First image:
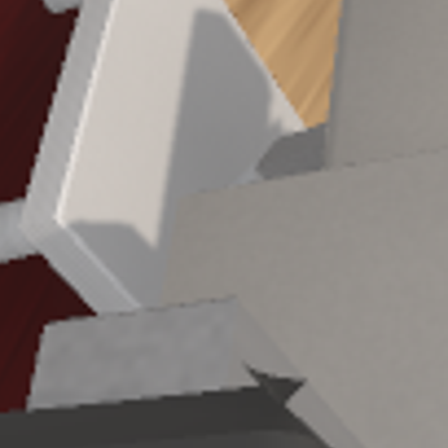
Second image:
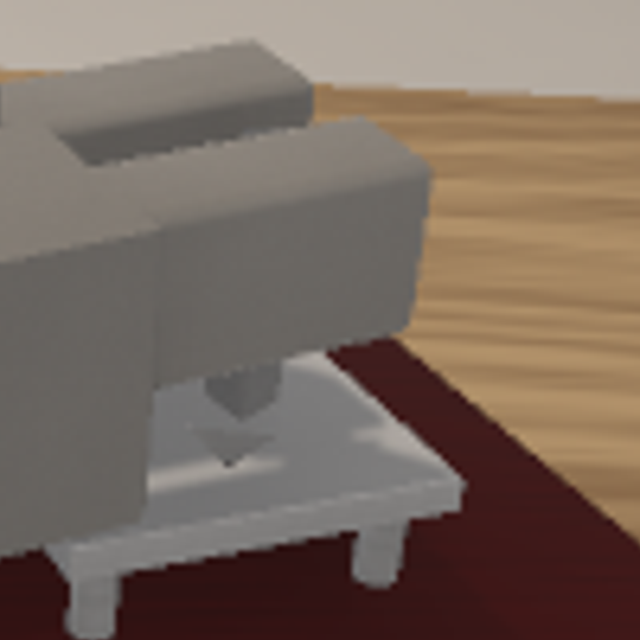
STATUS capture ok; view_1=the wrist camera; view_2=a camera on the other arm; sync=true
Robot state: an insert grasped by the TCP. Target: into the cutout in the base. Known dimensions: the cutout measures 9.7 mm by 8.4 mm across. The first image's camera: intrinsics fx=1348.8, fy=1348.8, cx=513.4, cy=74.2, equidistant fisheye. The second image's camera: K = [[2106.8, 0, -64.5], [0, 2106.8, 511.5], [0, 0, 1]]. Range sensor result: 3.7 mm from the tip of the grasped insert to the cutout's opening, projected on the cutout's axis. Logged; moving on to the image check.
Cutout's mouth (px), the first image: [248, 200]
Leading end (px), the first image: [274, 172]
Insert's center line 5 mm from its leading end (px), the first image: [316, 158]
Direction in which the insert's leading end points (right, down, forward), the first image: [-0.92, 0.32, 0.21]
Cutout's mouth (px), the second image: [230, 443]
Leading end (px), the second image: [241, 404]
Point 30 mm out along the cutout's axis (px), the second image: [260, 185]
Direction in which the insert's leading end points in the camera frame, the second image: [-0.06, 0.89, 0.46]
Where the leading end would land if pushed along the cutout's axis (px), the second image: [237, 434]
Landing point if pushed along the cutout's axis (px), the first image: [243, 180]

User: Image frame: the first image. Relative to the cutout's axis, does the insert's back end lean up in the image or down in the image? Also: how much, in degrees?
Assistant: 4.5° up

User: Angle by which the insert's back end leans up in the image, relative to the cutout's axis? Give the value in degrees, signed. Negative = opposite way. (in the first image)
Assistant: 4.5

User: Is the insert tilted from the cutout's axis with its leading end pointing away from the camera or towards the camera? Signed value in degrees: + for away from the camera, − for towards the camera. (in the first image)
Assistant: 0.0

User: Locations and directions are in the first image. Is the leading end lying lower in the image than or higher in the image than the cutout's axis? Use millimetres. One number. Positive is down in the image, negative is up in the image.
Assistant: -2.2

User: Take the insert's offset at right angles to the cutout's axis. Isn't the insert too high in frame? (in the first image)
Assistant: Yes

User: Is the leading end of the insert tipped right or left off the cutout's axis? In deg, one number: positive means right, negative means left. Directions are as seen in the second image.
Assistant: -1.1

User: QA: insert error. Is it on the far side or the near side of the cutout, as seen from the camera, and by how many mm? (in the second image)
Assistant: Far side, 2.1 mm

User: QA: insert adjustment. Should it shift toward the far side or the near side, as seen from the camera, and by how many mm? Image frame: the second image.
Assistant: Near side, 2.1 mm
